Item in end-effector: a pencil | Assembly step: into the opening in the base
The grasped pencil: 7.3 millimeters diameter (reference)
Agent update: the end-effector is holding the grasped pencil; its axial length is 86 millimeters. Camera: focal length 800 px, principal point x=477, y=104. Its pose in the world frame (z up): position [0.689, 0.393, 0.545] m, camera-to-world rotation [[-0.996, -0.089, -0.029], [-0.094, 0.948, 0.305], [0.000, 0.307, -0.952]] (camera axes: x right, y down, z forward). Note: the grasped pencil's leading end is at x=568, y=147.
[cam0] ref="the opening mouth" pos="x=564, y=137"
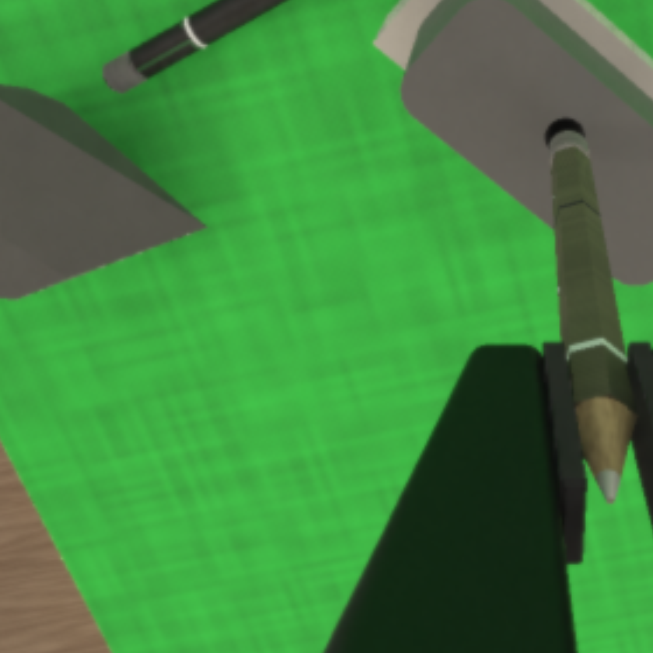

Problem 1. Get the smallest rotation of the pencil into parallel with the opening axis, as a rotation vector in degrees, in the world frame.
[0, -4, 0]

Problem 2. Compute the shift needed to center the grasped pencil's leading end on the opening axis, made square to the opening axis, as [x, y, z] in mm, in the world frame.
[0.1, -0.1, 0.0]

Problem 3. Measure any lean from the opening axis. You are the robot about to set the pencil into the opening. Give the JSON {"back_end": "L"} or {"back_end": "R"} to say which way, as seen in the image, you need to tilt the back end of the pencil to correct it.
{"back_end": "R"}

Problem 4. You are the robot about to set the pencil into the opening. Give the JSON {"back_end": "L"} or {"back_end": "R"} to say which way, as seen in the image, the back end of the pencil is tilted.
{"back_end": "L"}

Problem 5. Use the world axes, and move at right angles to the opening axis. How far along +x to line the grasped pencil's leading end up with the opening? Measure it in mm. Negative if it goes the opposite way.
+0.1

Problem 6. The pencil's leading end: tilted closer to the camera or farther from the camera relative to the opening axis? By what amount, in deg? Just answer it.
farther, 1 degree
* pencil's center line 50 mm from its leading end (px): x=584, y=284
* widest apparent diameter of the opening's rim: 41 px
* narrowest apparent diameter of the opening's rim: 38 px
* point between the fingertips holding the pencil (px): x=593, y=375
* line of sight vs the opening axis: 21 degrees
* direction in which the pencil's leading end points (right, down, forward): [0.06, -0.31, 0.95]
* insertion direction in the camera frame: [0.00, -0.31, 0.95]
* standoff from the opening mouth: 5.2 mm
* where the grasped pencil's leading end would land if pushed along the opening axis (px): x=565, y=137
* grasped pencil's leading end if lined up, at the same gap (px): x=567, y=146
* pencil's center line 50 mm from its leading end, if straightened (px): x=609, y=284
